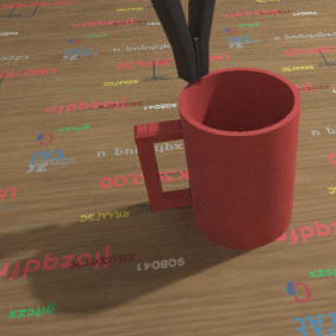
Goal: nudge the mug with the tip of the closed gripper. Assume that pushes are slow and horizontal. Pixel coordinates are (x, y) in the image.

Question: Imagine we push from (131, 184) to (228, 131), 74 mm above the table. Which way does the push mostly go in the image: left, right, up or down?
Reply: right

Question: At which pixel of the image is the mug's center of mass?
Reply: (232, 168)

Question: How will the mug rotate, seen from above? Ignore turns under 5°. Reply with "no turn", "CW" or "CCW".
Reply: no turn
